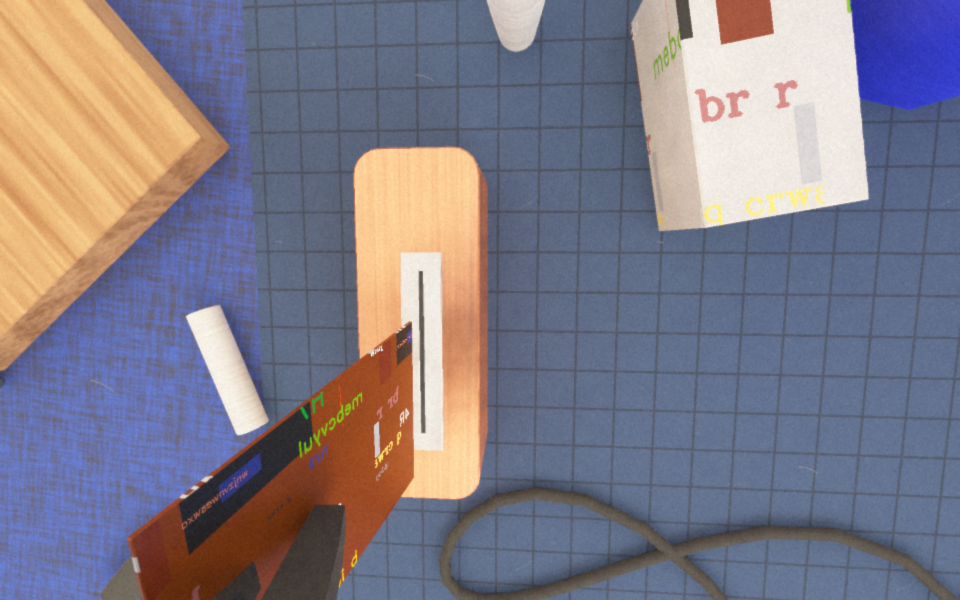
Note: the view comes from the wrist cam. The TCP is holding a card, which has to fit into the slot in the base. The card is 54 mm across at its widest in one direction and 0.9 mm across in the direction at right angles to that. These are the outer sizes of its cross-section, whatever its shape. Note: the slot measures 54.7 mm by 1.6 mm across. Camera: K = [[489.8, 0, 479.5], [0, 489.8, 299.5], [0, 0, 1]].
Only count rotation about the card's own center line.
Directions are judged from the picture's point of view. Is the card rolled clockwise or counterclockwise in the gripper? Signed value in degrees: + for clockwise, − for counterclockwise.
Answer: +2
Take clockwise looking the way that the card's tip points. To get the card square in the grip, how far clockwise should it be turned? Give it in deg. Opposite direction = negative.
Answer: -2
